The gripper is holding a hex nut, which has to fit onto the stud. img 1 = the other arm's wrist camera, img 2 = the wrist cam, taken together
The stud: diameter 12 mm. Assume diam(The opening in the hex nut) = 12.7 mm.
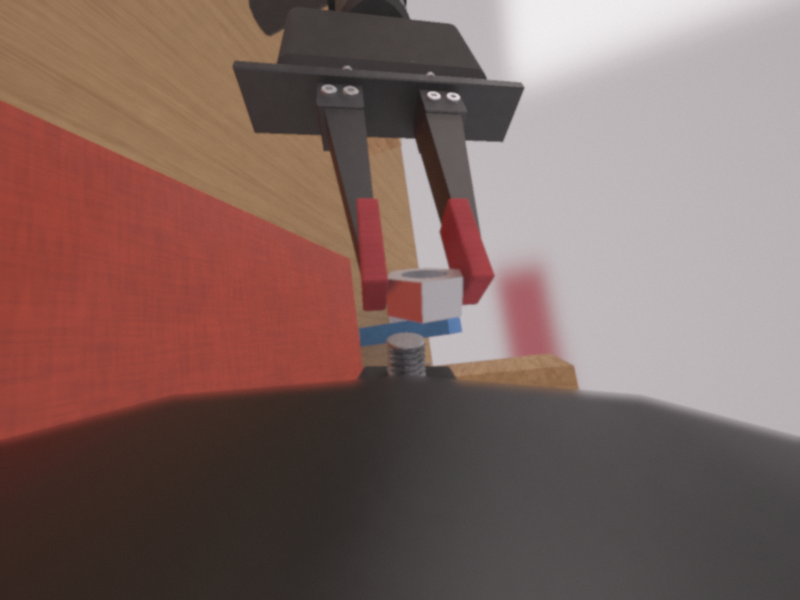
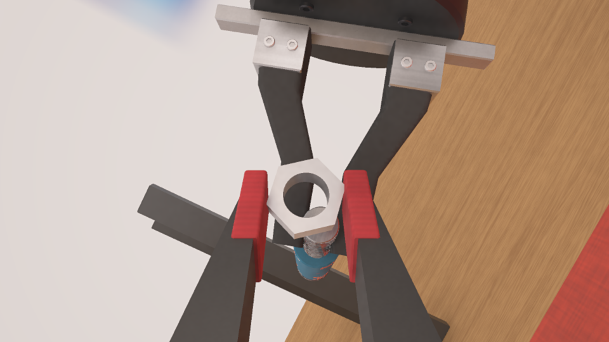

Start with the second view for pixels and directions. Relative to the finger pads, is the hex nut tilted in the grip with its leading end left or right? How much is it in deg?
2 degrees left

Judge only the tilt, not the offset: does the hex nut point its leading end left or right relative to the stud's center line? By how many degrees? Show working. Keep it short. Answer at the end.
Leading end at (305, 202)
10 mm back along its center line: (306, 195)
If it were straight, that would be at (305, 195)
The difference has a component of 1.0 px right
At about 3.67 px/mm, that's 1.0 / 3.67 = 0.3 mm
Its rear end leans asin(0.3 / 10) = 2° that way, so its leading end points left
=> 2 degrees left

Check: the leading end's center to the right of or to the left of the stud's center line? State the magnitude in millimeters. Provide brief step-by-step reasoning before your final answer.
Leading end at (305, 202), stud at (320, 224)
Gap along the axis ≈ 10.1 mm
Pushed straight on, it lands at (305, 209)
Its miss has a component of 15.4 px left
Scale that way ≈ 3.22 px/mm
Offset = 15.4 / 3.22 = 4.8 mm
=> 4.8 mm left

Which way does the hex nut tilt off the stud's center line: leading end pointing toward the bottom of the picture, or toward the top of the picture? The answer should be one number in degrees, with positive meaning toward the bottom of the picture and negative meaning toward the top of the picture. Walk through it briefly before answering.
Leading end at (305, 202)
10 mm back along its center line: (306, 195)
If it were straight, that would be at (305, 195)
The difference has a component of 0.2 px toward the top of the picture
At about 3.58 px/mm, that's 0.2 / 3.58 = 0.1 mm
Its rear end leans asin(0.1 / 10) = 1° that way, so its leading end points toward the bottom of the picture
=> 1

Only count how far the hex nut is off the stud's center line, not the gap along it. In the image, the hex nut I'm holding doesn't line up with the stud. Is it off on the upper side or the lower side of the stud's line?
upper

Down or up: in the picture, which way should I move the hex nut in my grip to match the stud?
down

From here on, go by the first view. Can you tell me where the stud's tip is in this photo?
(405, 339)

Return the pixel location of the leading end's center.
(425, 310)

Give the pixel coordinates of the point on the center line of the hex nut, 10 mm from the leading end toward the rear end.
(424, 274)

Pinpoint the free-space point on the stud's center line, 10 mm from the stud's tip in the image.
(405, 307)

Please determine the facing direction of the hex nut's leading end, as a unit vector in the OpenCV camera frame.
[0.04, 0.96, 0.27]

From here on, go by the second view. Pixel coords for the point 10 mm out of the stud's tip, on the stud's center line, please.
(321, 218)

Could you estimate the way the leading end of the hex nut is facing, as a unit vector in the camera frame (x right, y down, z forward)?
[-0.03, 0.27, 0.96]

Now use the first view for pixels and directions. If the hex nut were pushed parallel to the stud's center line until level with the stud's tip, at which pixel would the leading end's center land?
(425, 344)

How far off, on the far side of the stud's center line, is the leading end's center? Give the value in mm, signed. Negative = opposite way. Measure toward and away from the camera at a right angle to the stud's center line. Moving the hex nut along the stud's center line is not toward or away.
-3.7

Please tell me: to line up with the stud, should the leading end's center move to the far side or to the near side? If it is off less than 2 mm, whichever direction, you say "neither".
Far side
